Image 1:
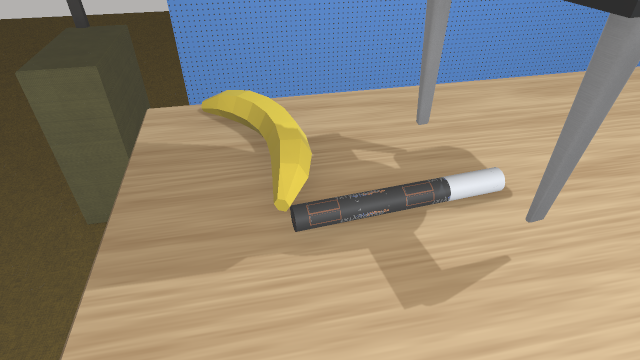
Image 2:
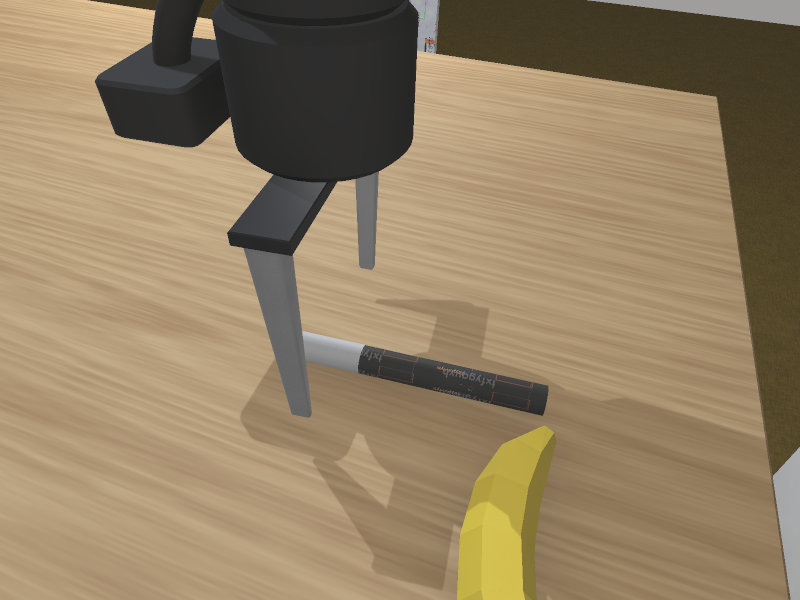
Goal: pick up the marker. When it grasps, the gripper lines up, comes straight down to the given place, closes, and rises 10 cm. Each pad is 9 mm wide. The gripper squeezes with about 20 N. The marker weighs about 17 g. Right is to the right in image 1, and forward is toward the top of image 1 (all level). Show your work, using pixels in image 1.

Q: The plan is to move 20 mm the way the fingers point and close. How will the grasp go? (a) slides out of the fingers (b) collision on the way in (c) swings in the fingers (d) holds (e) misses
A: Open fingertips: (419, 147) and (519, 245)
Their height above the table: 6 mm
Way in: clear.
The fingers overlap it by 10 mm from their tips.
Width at the pads: 16 mm
Once gripped, the pads press on it head-on.
Weight: about 17 g
Center of mass: (401, 197), 43 mm horizontally from the middle of where it's gripped
The pads can hold that.
Answer: d
